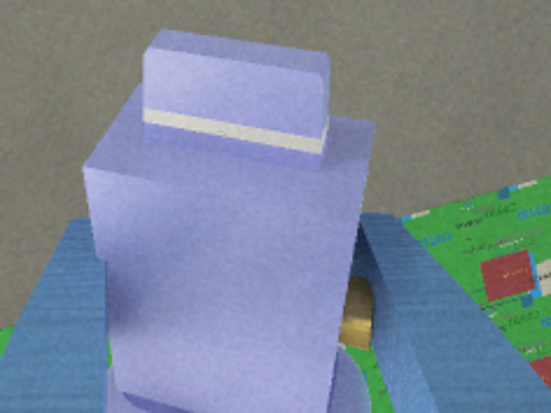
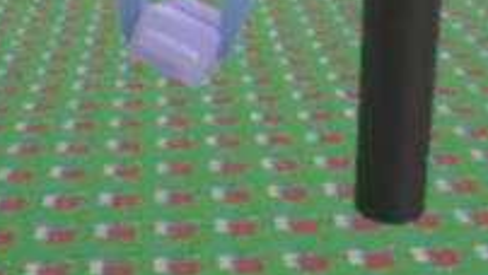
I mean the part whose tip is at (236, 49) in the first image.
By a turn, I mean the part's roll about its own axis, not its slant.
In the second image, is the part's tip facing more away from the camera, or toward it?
Toward
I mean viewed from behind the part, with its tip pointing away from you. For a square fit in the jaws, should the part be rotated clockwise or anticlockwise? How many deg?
20 deg clockwise
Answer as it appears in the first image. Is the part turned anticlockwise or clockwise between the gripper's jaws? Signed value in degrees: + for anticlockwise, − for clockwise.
-20
